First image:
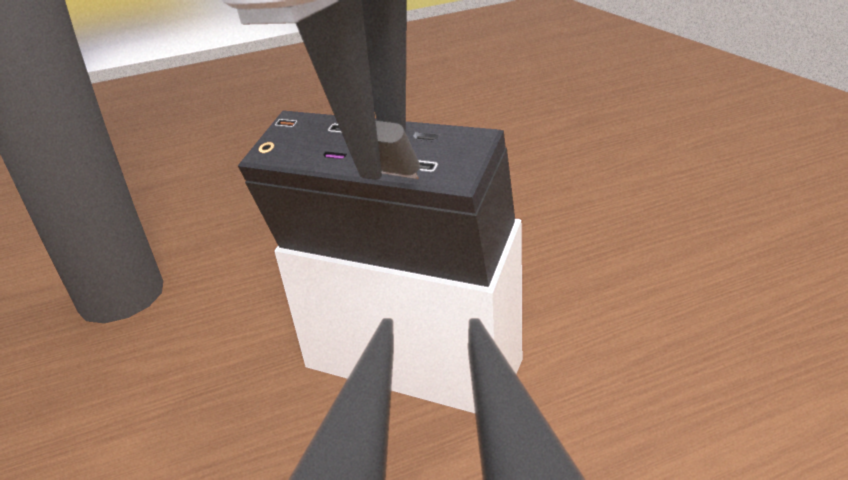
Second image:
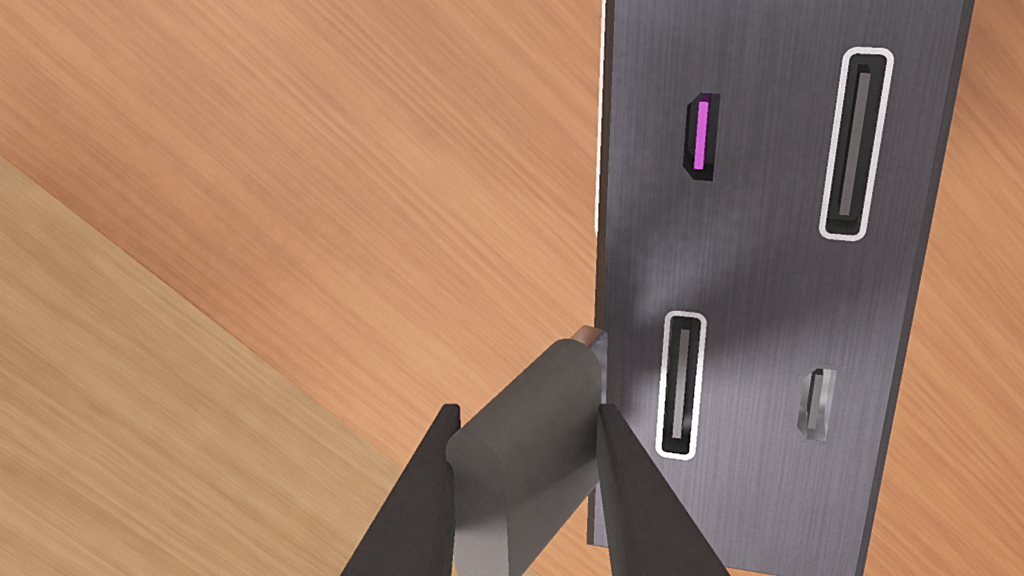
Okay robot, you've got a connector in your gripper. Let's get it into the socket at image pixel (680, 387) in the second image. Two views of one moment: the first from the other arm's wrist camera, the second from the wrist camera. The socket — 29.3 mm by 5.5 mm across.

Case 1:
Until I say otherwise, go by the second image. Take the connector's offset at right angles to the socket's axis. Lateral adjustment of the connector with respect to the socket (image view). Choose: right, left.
Right

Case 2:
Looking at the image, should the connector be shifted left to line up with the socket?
No

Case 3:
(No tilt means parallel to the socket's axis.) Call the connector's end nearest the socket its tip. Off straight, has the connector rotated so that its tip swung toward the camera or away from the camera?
Toward the camera

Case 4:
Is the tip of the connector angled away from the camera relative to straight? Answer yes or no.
no

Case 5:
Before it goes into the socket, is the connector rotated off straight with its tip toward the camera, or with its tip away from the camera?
It's rotated with its tip toward the camera.

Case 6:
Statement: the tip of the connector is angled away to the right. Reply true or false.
true

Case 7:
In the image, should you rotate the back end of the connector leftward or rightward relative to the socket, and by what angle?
Rightward, 17°

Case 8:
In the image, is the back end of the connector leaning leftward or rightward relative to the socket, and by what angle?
Leftward, 17°
